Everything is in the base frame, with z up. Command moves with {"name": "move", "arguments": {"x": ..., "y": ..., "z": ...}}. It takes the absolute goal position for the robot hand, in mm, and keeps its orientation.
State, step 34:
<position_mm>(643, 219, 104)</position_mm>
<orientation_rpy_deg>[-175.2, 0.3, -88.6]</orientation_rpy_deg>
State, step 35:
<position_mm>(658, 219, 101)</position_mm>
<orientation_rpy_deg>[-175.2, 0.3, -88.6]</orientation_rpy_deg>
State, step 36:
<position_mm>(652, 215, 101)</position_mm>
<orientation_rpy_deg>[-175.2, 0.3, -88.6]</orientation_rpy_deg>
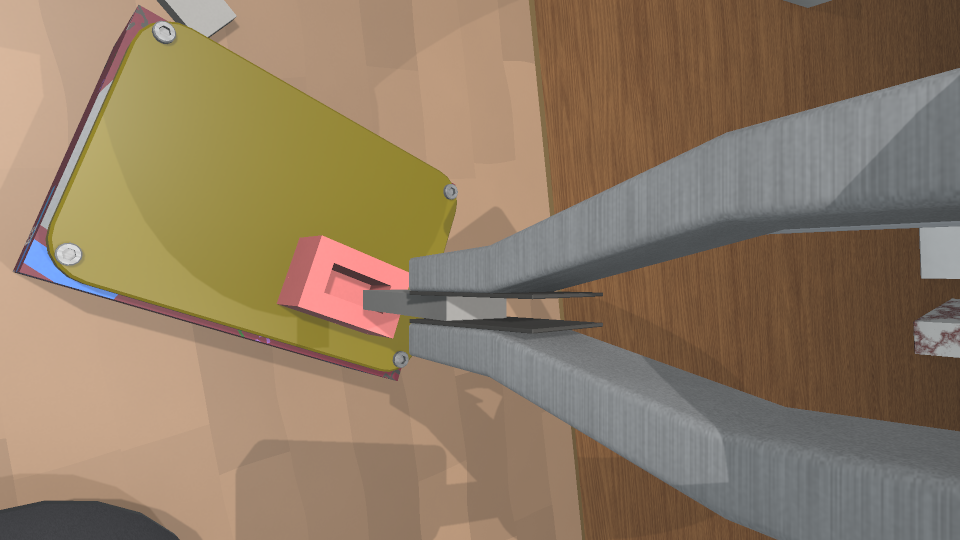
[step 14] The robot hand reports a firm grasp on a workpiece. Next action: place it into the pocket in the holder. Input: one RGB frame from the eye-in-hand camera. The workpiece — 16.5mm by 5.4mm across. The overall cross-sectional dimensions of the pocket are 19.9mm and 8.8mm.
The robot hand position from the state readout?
(652, 215, 101)

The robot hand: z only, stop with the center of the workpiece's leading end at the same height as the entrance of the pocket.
{"name": "move", "arguments": {"x": 652, "y": 215, "z": 94}}

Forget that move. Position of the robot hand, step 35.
(658, 219, 101)

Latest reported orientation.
[-175.2, 0.3, -88.6]
